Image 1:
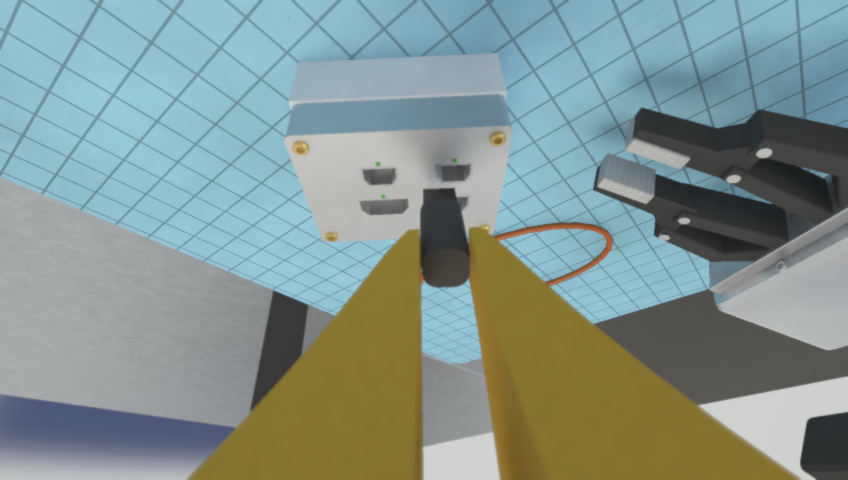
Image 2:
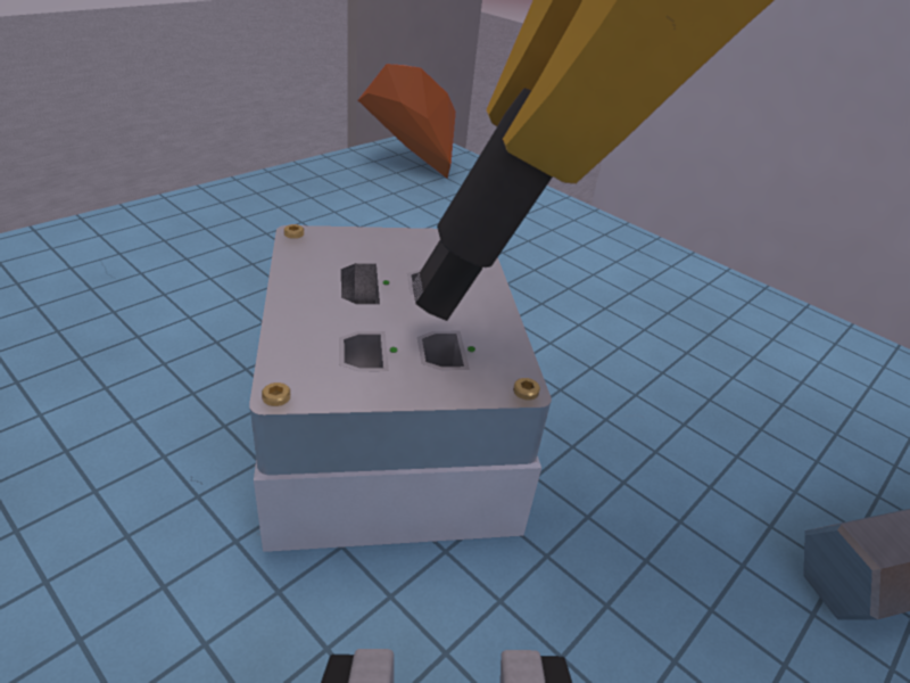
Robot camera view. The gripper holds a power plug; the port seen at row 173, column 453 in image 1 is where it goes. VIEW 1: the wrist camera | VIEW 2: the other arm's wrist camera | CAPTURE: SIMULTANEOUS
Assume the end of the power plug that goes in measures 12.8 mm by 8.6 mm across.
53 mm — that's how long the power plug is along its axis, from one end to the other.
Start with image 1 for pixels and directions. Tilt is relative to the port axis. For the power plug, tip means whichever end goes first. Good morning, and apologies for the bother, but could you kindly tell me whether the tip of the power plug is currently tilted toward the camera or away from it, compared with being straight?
Away
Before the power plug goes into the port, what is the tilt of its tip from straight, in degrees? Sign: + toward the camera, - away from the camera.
-25°
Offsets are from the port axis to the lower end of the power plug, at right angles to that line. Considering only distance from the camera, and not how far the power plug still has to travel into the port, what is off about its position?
It is too far from the camera
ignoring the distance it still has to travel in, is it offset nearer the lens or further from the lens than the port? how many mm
further from the lens, 3 mm
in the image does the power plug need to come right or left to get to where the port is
right
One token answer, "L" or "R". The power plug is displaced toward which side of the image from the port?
L
